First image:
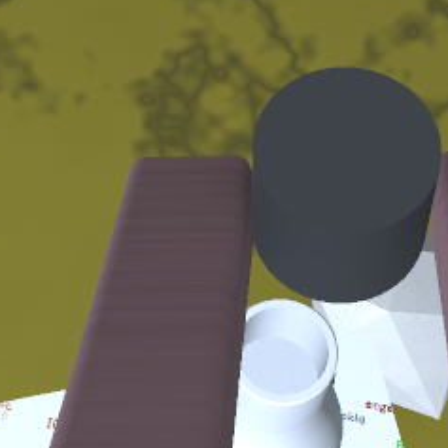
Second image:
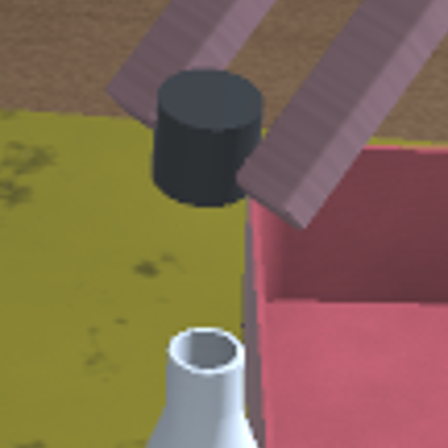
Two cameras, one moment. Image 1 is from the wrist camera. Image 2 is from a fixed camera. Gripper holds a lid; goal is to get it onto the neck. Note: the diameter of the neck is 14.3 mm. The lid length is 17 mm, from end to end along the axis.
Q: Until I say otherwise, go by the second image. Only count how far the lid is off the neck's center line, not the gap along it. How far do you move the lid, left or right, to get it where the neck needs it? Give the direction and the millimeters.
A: 2 mm right
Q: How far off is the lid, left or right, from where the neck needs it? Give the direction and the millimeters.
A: 2 mm left
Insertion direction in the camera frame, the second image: [-0.01, 0.91, 0.42]
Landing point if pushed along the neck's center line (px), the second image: [197, 346]
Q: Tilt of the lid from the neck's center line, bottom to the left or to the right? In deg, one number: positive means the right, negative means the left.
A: -3
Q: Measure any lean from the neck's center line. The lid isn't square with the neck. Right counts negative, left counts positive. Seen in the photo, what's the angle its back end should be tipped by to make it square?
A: 3°
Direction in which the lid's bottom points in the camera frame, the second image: [-0.06, 0.87, 0.48]
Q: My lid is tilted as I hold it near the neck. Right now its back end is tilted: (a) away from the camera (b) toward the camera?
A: b
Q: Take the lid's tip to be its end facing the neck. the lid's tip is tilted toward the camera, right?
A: no
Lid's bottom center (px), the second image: [203, 176]
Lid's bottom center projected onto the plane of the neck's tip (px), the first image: [297, 349]
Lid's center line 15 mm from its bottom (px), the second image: [210, 108]
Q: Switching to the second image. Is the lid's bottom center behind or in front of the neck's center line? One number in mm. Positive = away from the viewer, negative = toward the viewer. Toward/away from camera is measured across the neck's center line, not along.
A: 1
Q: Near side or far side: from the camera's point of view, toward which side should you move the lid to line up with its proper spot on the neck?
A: Near side
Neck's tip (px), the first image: [282, 350]
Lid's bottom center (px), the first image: [338, 223]
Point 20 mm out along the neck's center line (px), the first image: [301, 287]
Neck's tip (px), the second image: [205, 349]
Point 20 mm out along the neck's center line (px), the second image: [209, 259]
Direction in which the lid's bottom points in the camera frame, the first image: [-0.04, 0.52, 0.85]
